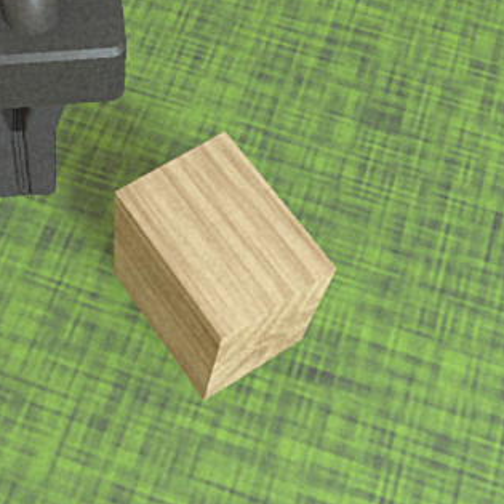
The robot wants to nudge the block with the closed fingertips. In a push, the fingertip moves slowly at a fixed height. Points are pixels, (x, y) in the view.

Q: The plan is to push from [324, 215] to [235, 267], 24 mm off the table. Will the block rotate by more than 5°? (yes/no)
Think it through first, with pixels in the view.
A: In the view, it goes mostly left.
The center of mass is at [214, 270]. Projected to the push's height, it's at [211, 281].
The push's line passes through the center of mass.
Pushing left, through the center of mass, slides it with almost no turn.
Answer: no
